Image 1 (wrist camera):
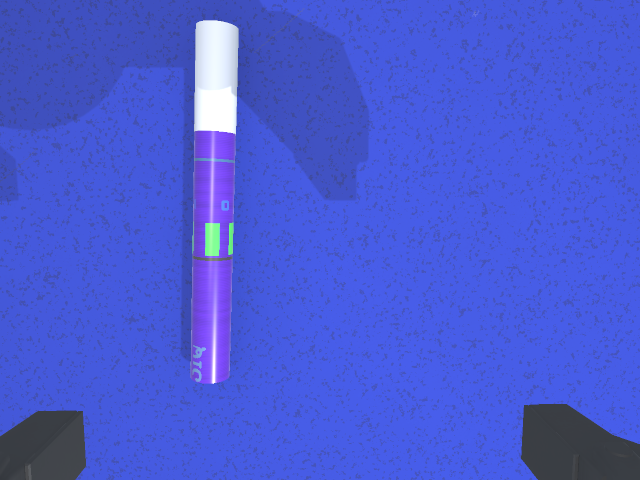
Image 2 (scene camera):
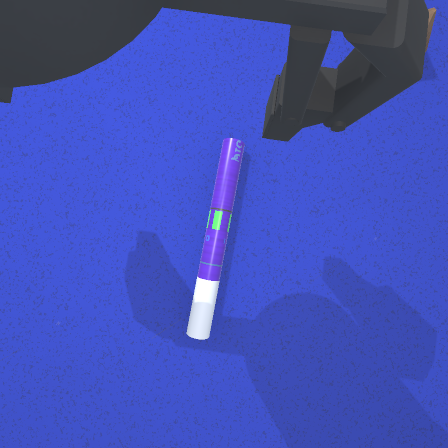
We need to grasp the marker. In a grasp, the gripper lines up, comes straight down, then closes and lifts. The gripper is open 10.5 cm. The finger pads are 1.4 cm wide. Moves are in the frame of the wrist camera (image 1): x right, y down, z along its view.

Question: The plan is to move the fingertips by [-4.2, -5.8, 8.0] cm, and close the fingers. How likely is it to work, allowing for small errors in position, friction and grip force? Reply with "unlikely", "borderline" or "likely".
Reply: likely
